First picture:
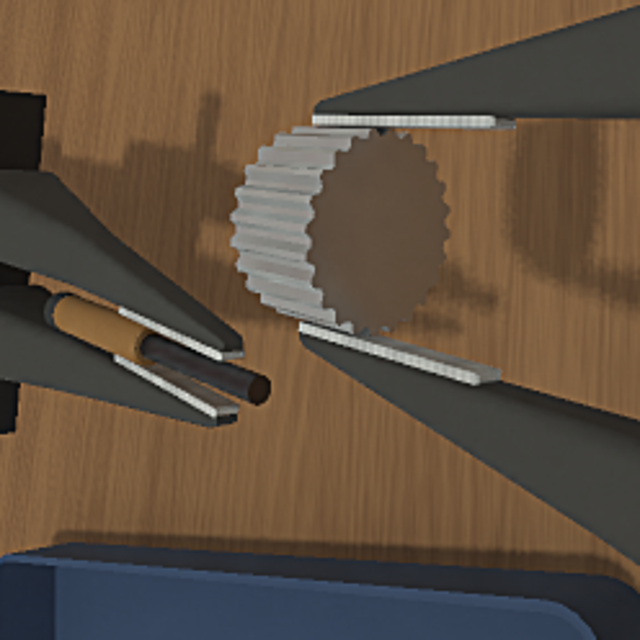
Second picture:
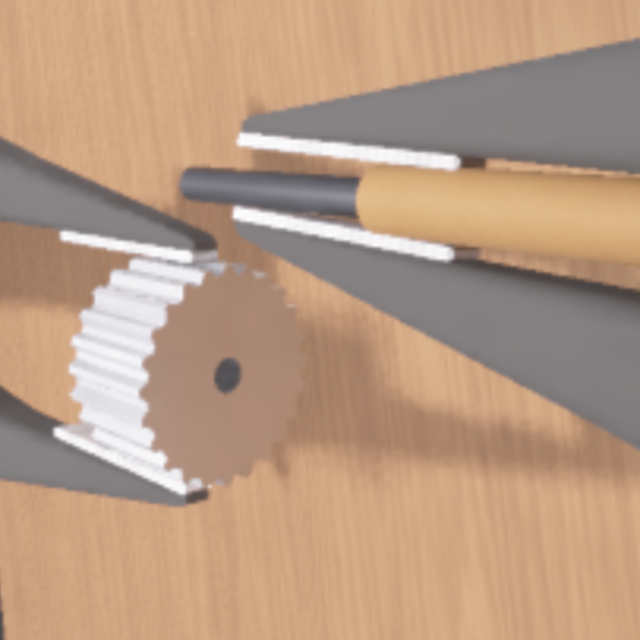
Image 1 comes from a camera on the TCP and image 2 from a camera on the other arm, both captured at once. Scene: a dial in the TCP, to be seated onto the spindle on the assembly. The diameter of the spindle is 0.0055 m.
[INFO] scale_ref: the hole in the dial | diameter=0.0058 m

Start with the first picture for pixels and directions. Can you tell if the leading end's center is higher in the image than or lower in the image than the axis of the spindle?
higher

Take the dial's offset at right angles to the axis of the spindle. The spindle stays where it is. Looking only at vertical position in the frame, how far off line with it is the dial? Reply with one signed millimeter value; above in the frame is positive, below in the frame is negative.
+32 mm

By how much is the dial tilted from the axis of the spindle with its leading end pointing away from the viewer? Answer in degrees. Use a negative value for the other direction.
0.0

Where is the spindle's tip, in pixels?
(259, 390)

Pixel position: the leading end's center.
(306, 220)

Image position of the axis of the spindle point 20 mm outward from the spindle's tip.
(336, 421)

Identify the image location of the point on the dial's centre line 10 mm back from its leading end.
(343, 225)

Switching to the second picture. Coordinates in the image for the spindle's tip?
(193, 183)

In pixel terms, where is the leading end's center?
(228, 375)

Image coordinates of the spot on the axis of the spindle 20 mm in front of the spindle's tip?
(120, 177)

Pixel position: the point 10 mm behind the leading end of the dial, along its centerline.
(189, 363)

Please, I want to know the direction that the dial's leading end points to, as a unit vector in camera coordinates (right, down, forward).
[0.63, 0.00, -0.78]

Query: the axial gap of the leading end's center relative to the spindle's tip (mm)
0

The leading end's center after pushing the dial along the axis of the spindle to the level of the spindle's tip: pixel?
(228, 375)

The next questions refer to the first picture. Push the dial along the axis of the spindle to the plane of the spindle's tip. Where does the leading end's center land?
(305, 220)
